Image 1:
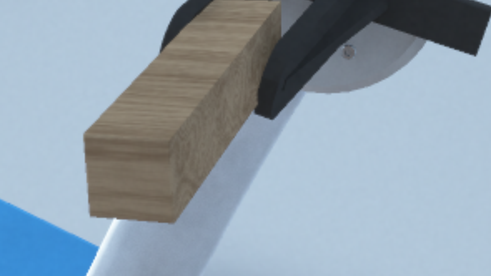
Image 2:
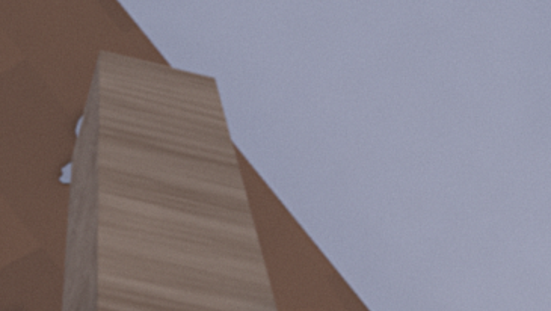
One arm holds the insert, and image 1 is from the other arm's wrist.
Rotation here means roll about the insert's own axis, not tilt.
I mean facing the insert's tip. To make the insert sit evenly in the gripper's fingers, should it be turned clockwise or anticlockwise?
Clockwise
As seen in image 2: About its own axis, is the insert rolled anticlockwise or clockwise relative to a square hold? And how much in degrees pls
Clockwise, 16 deg
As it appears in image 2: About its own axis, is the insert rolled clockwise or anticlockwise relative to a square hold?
Clockwise
